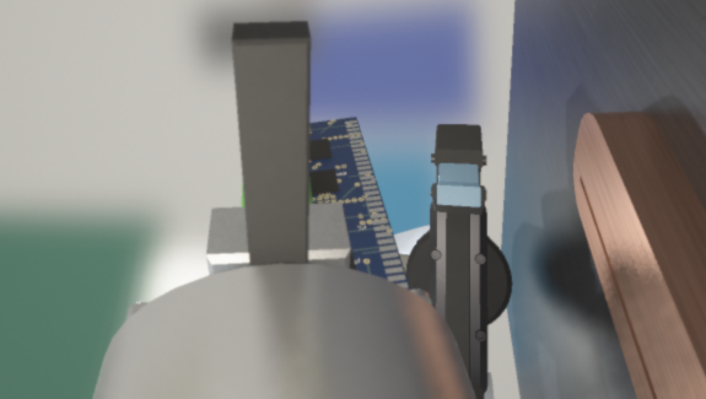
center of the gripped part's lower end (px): (378, 188)
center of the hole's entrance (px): (616, 284)
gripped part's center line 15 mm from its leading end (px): (320, 195)
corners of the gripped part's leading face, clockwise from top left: (357, 118), (410, 288), (410, 293), (357, 122)
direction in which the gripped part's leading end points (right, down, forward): [0.99, -0.13, -0.01]
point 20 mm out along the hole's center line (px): (517, 279)
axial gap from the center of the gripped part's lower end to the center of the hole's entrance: 51 mm
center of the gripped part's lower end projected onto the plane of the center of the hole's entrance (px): (607, 189)
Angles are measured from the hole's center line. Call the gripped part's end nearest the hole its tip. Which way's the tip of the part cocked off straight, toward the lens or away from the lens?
Away
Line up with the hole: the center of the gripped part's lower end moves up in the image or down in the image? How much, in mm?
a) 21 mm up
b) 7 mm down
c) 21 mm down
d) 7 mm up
c
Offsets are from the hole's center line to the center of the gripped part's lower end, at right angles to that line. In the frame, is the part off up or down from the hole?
up
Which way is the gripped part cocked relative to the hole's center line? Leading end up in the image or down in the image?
up
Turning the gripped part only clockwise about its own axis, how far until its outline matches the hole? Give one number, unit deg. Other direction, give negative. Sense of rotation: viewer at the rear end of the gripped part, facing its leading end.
5
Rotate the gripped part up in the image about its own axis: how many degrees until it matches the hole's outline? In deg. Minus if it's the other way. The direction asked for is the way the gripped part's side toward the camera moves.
-5
